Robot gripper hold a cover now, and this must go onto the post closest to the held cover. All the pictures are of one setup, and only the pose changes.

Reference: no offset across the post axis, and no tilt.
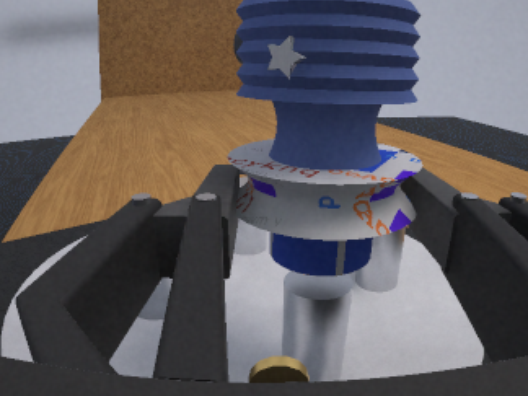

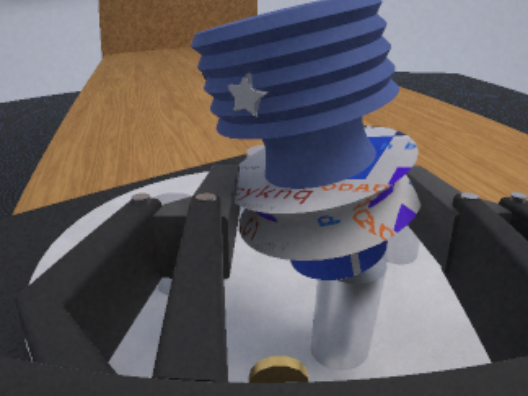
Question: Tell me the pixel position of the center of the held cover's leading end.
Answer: (338, 248)
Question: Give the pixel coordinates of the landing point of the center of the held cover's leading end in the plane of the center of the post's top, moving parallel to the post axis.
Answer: (336, 261)
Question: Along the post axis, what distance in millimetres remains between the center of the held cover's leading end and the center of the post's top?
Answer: 5.3 mm
